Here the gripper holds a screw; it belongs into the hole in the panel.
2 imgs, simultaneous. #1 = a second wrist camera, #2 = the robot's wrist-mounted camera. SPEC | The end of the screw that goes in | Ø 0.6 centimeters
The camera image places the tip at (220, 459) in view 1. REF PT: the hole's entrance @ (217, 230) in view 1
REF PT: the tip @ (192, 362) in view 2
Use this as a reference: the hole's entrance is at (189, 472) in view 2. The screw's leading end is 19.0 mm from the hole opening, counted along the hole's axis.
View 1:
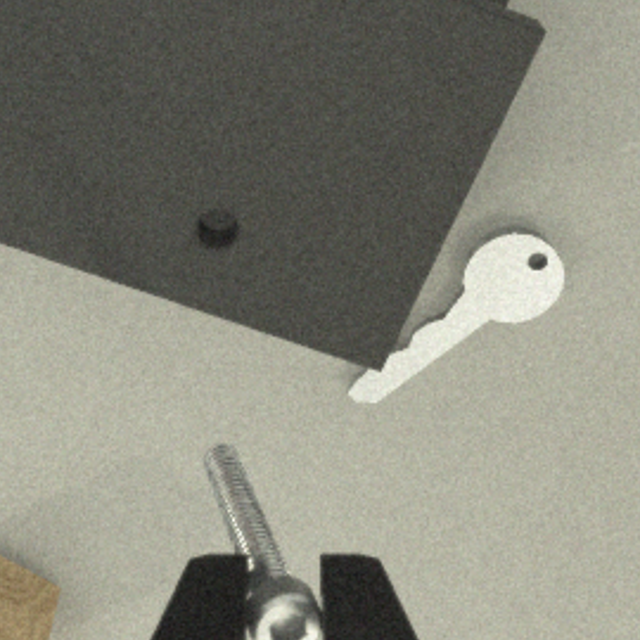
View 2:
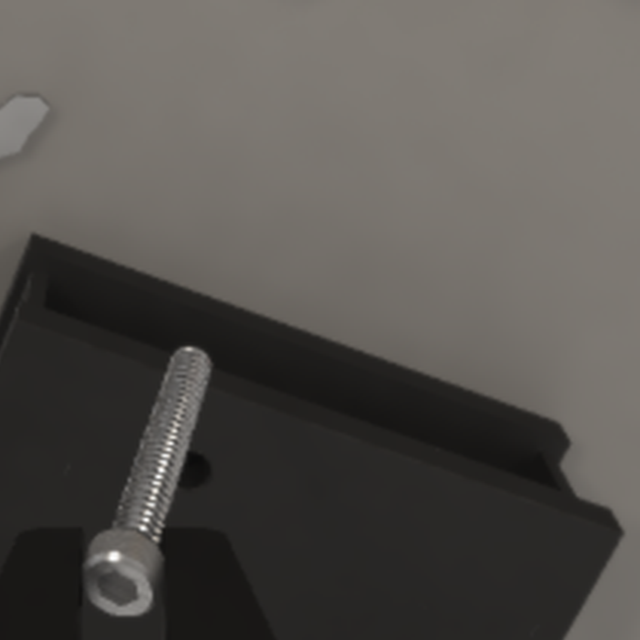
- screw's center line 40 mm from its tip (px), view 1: (283, 617)
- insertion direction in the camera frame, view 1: [0.00, -0.34, 0.94]
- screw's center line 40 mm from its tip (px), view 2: (123, 571)
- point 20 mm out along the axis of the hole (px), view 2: (195, 551)
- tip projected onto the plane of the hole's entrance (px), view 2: (185, 301)
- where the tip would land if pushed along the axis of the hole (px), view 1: (226, 390)
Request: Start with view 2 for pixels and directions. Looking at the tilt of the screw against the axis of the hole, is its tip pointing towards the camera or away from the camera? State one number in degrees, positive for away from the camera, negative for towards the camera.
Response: -6
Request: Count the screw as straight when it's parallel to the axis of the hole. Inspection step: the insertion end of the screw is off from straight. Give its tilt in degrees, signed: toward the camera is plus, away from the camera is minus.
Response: 6°
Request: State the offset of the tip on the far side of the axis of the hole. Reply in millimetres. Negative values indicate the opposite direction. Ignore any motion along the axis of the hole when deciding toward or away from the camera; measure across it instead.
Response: -30.6
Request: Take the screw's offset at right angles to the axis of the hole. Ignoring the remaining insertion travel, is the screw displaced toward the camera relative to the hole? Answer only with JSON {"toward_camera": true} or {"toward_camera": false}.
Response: {"toward_camera": true}
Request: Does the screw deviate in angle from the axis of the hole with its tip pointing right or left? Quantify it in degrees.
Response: right, 15°
